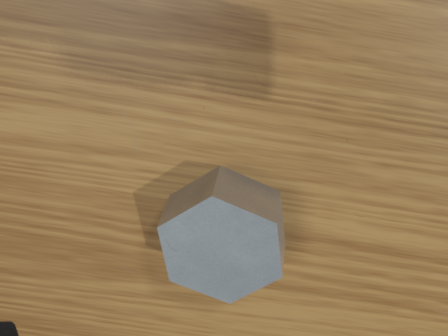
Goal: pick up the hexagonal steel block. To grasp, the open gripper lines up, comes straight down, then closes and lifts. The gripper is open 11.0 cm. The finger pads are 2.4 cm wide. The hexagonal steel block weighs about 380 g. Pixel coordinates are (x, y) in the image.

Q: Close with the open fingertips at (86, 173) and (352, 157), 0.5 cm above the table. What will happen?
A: It slips out as the fingers close.
